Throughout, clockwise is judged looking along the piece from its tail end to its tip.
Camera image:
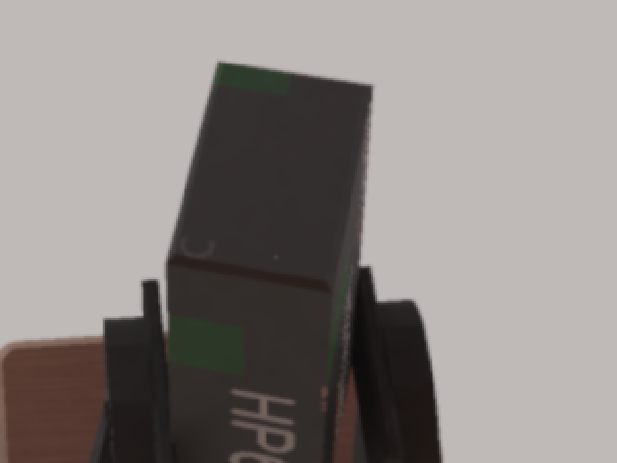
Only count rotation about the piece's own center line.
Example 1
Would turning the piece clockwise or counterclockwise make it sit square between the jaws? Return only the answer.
clockwise
